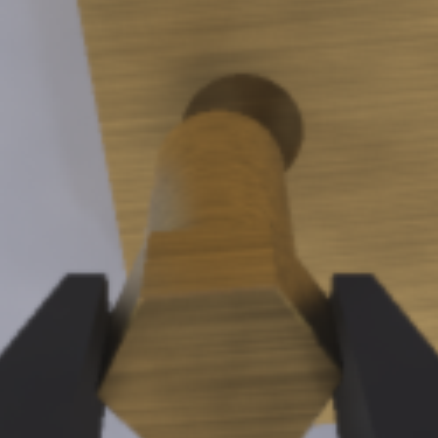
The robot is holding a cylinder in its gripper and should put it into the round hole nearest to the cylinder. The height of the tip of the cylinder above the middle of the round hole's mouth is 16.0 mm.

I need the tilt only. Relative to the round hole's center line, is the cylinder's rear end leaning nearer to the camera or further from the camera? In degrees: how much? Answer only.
0°
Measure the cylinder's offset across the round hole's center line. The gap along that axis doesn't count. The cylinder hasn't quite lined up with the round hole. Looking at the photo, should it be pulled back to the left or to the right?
It should be pulled back to the right.
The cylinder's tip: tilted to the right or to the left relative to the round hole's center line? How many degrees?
0°
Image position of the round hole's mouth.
(241, 134)
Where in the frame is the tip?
(219, 172)
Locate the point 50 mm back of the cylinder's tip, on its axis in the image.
(219, 308)
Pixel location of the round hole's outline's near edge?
(240, 74)
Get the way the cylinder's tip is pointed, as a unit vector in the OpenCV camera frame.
[0.00, -0.56, 0.83]
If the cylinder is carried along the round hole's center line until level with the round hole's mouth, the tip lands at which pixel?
(219, 141)
